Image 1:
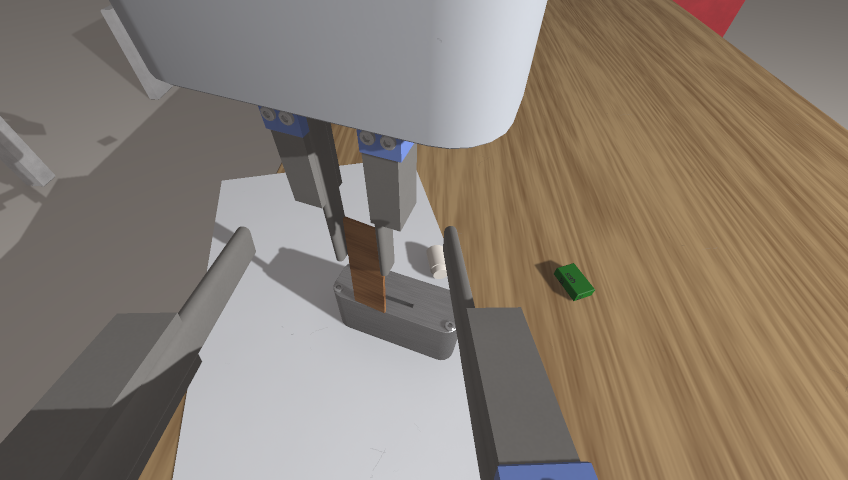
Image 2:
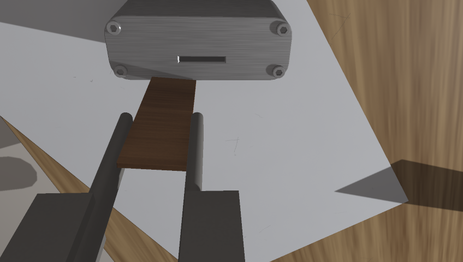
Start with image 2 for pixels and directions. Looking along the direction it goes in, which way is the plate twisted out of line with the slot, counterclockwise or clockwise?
It's twisted 4.7° clockwise out of line.
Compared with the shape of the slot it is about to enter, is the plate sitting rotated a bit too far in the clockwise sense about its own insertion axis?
Yes
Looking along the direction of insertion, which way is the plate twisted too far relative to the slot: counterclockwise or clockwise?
clockwise
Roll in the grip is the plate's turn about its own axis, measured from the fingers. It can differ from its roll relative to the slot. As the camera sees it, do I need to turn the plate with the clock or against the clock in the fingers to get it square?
against
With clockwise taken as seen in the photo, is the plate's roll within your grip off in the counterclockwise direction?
No
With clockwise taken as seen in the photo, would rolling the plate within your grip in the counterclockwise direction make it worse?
No
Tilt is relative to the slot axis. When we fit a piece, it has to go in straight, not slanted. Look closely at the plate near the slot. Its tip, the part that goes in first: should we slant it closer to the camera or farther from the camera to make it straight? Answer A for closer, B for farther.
A
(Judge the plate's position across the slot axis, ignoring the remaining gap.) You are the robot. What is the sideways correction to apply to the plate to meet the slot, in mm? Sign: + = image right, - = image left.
+12.7 mm
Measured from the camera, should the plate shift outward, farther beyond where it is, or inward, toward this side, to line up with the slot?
Inward
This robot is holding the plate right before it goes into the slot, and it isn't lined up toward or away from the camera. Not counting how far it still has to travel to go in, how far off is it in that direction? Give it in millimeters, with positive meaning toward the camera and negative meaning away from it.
-13.7 mm
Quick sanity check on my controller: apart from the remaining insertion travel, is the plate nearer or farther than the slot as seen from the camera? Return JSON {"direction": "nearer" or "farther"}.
{"direction": "farther"}
